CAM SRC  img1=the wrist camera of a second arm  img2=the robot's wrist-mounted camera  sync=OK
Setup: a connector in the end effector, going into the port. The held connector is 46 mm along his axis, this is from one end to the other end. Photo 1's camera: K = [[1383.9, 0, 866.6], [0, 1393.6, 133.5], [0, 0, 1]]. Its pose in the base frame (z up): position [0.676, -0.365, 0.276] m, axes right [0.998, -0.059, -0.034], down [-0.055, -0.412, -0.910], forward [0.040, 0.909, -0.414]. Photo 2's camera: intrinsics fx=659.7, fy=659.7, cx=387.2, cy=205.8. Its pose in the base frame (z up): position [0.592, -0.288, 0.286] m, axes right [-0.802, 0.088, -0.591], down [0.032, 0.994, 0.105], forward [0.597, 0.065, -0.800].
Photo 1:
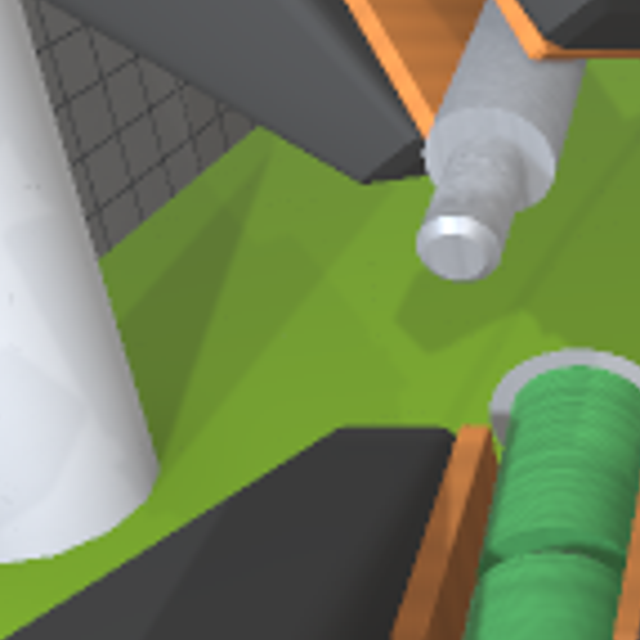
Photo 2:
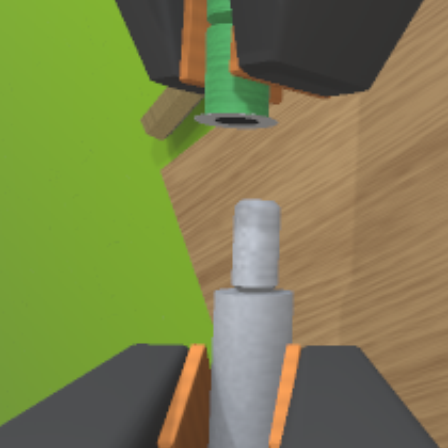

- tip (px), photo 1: [455, 257]
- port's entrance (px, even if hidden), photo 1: [582, 418]
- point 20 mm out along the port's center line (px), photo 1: [612, 217]
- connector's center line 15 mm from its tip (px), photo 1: [500, 131]
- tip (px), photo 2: [258, 200]
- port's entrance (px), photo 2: [236, 121]
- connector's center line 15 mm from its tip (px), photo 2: [253, 325]
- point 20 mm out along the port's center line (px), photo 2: [233, 269]
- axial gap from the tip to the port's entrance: 11.3 mm
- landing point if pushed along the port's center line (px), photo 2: [259, 107]
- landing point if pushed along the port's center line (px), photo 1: [420, 378]

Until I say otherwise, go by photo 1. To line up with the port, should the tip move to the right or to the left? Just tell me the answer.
right

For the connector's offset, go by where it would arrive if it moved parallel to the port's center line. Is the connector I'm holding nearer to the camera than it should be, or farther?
It's nearer than it should be.

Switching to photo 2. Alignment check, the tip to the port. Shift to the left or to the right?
left

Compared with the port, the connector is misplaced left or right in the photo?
Right

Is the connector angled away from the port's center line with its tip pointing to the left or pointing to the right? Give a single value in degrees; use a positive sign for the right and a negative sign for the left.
1

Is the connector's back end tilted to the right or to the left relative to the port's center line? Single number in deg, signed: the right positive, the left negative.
-1
